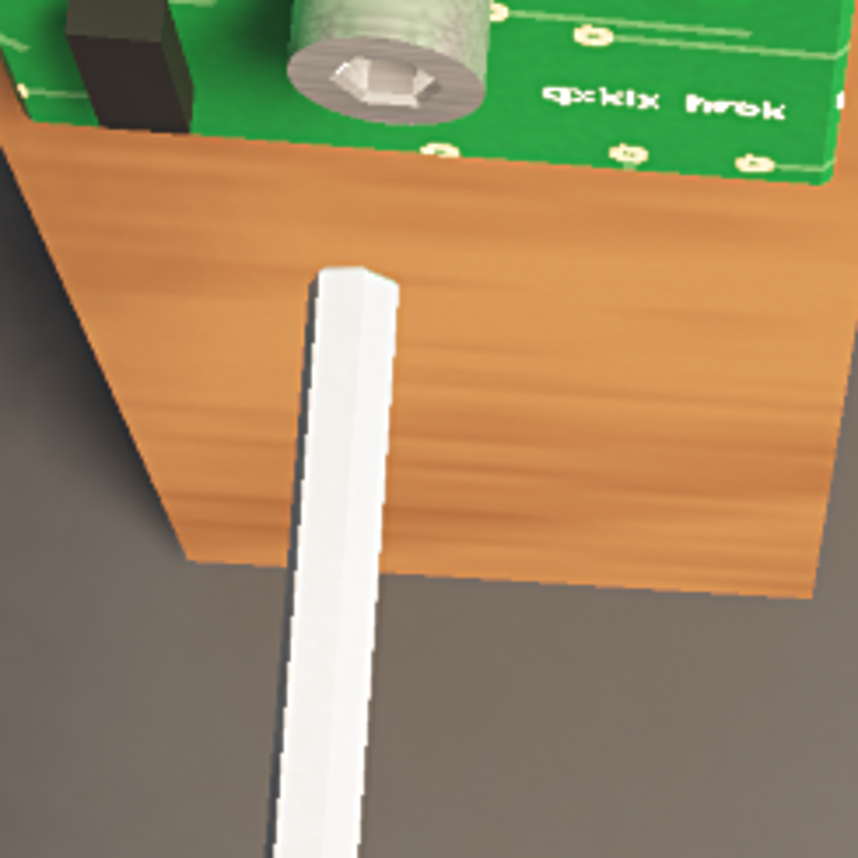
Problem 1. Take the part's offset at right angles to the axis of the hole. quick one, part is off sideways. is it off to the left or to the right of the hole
to the left
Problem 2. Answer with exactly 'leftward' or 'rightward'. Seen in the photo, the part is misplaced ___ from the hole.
leftward
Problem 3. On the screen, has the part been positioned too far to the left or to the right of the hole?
It has been positioned too far to the left.
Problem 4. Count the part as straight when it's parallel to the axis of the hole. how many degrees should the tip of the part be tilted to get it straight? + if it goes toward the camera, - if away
-3°
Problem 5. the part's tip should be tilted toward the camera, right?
no
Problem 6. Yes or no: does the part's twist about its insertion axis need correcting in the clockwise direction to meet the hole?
Yes
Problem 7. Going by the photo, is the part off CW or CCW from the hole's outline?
It's off 10° CCW.
